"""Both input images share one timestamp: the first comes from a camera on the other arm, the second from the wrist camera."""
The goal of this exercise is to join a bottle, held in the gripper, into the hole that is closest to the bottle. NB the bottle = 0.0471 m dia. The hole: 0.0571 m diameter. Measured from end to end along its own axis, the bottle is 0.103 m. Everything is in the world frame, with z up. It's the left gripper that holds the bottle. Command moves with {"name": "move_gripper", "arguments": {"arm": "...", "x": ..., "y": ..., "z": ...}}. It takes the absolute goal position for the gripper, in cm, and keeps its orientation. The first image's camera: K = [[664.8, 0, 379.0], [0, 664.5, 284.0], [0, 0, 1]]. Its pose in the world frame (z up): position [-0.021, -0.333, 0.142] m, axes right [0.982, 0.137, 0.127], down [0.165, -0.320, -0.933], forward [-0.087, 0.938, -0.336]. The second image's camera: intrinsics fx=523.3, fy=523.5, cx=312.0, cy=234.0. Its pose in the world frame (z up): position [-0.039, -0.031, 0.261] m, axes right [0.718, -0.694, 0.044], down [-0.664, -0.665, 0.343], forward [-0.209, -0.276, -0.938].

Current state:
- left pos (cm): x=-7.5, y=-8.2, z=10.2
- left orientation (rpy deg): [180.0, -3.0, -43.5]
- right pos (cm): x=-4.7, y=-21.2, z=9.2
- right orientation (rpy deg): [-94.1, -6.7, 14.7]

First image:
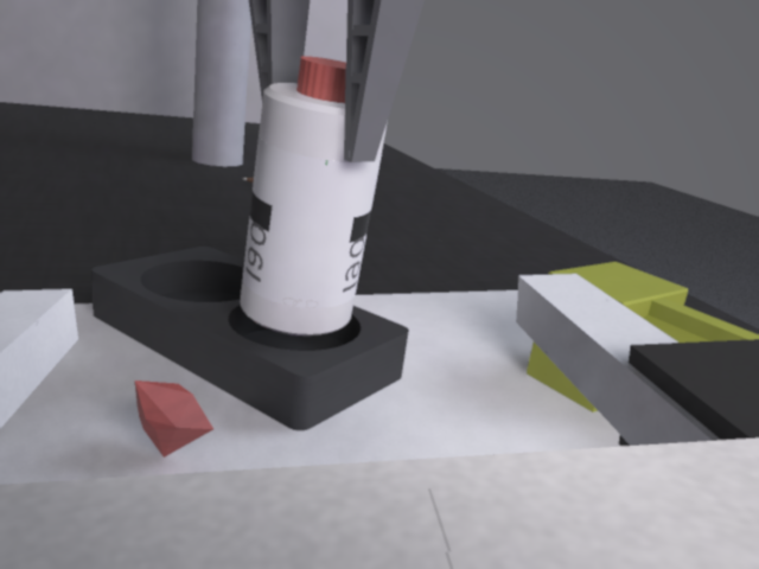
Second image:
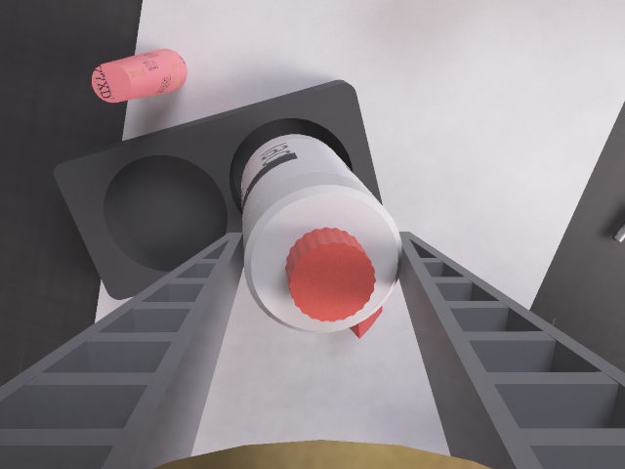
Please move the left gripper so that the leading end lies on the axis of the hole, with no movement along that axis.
{"name": "move_gripper", "arguments": {"arm": "left", "x": -7.5, "y": -8.1, "z": 10.2}}
